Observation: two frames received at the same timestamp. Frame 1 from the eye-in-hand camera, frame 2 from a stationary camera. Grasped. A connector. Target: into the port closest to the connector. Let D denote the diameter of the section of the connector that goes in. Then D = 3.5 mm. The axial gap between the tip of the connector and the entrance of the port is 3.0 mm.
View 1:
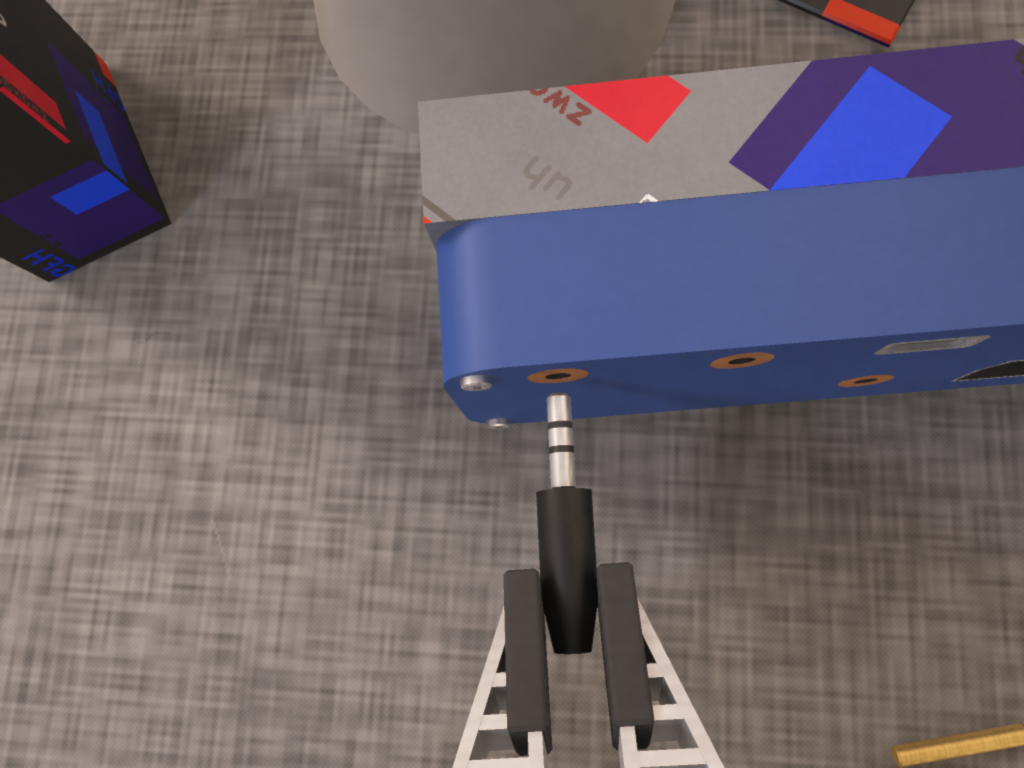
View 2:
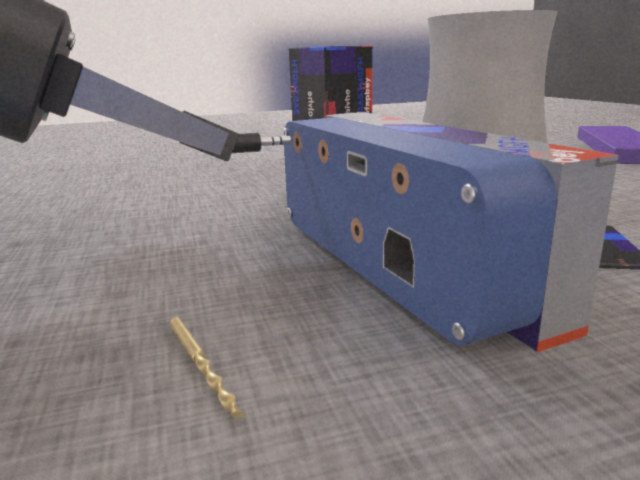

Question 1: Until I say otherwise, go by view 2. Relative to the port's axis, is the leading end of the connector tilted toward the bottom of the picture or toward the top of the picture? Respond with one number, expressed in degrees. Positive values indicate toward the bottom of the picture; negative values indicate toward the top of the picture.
+2

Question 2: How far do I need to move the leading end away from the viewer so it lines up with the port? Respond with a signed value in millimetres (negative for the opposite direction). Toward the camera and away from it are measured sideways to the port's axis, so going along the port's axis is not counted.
0.0

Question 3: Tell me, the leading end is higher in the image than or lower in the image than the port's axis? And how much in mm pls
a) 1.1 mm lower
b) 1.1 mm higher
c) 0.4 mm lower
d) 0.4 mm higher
b

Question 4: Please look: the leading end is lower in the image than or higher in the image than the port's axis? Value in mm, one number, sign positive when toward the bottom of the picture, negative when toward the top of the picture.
-1.1

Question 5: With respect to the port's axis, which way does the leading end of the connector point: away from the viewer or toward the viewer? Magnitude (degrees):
1° toward

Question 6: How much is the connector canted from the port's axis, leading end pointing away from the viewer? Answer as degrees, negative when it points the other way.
-1
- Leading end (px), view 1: [558, 394]
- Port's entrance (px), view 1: [557, 375]
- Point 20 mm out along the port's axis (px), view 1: [569, 512]
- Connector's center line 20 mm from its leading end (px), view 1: [566, 534]
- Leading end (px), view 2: [290, 140]
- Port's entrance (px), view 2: [297, 142]
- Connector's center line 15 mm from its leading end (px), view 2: [256, 142]
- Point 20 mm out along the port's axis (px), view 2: [252, 146]
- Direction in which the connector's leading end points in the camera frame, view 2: [0.92, -0.13, 0.37]
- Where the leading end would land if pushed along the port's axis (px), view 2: [297, 139]
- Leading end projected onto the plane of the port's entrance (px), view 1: [556, 374]

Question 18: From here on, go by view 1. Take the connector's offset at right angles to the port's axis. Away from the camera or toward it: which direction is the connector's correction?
Away from the camera.

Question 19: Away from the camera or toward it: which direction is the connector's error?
Toward the camera.
